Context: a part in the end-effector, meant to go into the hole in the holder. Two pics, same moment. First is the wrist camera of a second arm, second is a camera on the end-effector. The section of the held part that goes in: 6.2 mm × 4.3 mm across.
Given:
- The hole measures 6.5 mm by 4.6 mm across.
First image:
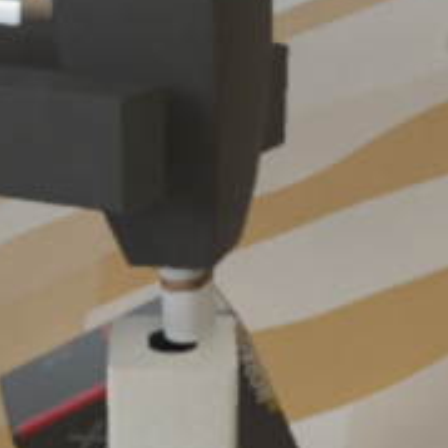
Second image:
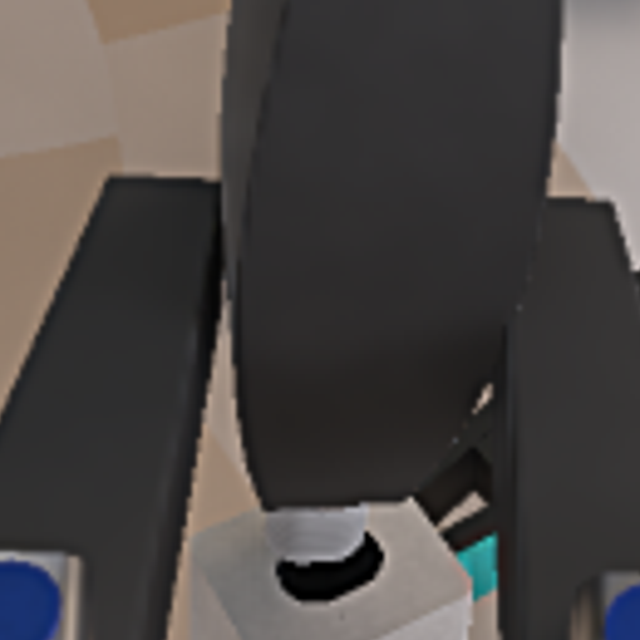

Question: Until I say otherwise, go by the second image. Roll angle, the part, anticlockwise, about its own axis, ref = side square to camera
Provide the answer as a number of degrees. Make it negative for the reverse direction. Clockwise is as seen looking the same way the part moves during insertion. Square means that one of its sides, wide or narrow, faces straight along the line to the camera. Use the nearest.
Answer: 13.2
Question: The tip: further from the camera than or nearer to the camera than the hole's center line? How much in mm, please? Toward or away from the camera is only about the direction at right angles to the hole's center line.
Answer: further, 1 mm
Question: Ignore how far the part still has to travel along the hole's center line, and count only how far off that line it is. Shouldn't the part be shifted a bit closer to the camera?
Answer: Yes
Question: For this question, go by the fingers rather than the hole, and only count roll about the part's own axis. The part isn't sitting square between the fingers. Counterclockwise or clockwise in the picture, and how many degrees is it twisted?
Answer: Counterclockwise, 9.6°
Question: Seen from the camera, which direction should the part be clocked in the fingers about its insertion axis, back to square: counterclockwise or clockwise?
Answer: clockwise
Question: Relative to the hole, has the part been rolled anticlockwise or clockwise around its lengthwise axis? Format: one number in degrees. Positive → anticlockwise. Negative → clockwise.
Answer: -21.8
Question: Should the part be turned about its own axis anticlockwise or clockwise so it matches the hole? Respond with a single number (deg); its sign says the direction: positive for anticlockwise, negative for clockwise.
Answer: 21.8
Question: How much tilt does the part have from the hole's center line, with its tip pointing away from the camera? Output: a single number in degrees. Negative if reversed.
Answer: 3.0
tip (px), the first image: [191, 330]
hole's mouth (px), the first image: [172, 340]
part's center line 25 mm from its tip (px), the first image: [170, 60]
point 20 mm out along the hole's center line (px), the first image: [172, 128]
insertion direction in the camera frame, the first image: [0.00, 0.87, 0.48]
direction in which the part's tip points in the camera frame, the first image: [0.08, 0.86, 0.51]
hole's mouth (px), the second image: [330, 563]
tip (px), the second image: [313, 533]
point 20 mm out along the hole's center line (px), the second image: [345, 315]
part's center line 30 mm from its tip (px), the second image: [371, 160]
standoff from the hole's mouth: 1 mm
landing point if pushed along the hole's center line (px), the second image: [313, 544]
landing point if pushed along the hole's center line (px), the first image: [191, 339]
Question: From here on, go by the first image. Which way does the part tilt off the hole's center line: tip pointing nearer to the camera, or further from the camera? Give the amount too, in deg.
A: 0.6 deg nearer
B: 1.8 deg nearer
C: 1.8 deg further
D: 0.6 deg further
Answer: C
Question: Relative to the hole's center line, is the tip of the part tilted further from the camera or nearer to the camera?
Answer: further
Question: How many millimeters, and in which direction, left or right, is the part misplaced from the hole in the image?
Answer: 2 mm, right
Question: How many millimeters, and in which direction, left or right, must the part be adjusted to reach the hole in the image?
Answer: 2 mm, left
